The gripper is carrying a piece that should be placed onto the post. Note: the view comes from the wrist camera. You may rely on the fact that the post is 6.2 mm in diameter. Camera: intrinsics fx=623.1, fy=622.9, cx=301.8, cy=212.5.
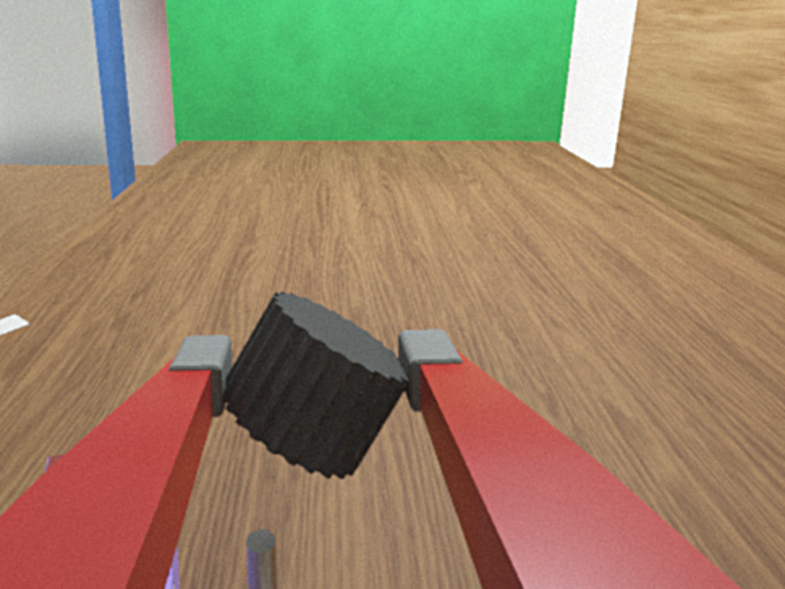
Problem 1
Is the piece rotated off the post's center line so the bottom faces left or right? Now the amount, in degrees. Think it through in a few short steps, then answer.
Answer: Bottom at (289, 424)
20 mm back along its center line: (336, 344)
If it were straight, that would be at (287, 340)
The difference has a component of 49.4 px right
At about 4.84 px/mm, that's 49.4 / 4.84 = 10.2 mm
Its upper end leans asin(10.2 / 20) = 31° that way, so its bottom points left
=> left, 31°

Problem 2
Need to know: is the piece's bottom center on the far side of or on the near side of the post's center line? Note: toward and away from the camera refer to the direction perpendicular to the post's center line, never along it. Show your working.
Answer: Bottom at (289, 424), post at (261, 540)
Gap along the axis ≈ 21.7 mm
Pushed straight on, it lands at (290, 507)
Its miss has a component of 32.2 px to the far side
Scale that way ≈ 3.6 px/mm
Offset = 32.2 / 3.6 = 8.9 mm
=> far side

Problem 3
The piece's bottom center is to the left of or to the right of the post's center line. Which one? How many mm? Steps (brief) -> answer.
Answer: Bottom at (289, 424), post at (261, 540)
Gap along the axis ≈ 21.7 mm
Pushed straight on, it lands at (290, 507)
Its miss has a component of 30.3 px right
Scale that way ≈ 4.64 px/mm
Offset = 30.3 / 4.64 = 6.5 mm
=> right, 6.5 mm

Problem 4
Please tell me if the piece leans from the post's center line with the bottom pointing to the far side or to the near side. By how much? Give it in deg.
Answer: near side, 10°
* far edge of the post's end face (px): (261, 529)
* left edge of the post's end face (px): (246, 541)
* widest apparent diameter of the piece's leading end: 148 px
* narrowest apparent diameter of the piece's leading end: 55 px
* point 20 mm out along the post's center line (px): (258, 461)
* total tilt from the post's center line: 32°
